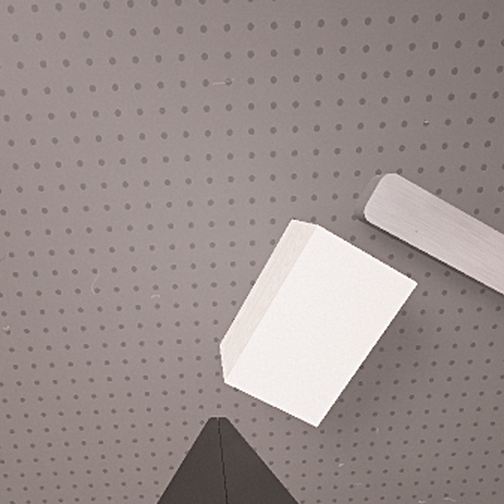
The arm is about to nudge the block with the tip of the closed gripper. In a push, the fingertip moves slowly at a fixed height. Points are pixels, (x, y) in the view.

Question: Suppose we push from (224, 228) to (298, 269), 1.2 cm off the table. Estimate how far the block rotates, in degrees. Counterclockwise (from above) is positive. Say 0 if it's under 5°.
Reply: -25

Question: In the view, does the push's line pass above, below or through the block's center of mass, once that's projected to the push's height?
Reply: Above it

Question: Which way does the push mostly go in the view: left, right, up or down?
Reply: right
